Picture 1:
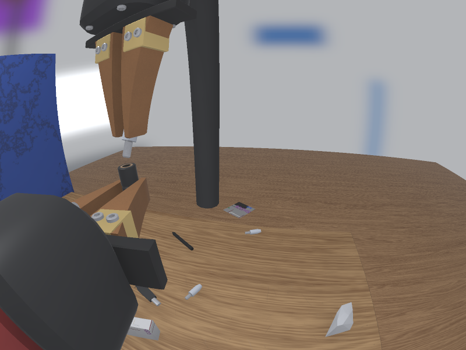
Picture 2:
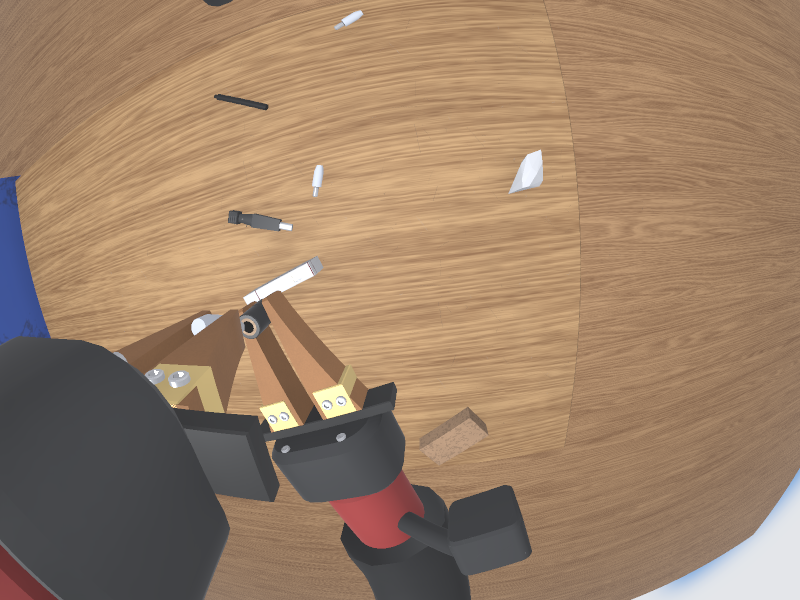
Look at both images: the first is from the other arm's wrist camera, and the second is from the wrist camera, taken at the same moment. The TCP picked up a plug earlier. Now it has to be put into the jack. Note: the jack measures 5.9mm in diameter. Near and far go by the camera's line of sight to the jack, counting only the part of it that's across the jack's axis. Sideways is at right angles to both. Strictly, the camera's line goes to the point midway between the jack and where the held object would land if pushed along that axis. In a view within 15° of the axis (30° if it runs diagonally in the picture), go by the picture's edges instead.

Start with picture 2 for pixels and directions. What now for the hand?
Tilt the plug's back end 17 degrees toward the bottom of the picture and 16 degrees to the far side, pivoting on its tip. Shift the plug 2.4 mm toward the bottom of the picture. Then slide it straight in.
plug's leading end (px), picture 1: (126, 157)
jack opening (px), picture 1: (126, 165)
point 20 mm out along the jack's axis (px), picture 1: (121, 135)
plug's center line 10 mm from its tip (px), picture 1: (128, 142)
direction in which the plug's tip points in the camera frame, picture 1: [-0.16, 0.99, 0.01]
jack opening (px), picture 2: (248, 327)
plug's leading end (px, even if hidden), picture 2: (240, 327)
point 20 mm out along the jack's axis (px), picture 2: (227, 346)
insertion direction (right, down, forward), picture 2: [0.05, -0.33, 0.94]
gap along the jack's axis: 4.7 mm
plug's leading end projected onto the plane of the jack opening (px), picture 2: (244, 323)
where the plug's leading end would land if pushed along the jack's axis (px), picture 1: (127, 164)

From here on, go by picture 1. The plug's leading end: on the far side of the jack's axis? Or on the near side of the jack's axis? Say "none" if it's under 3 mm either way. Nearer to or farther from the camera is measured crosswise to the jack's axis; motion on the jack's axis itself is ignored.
none
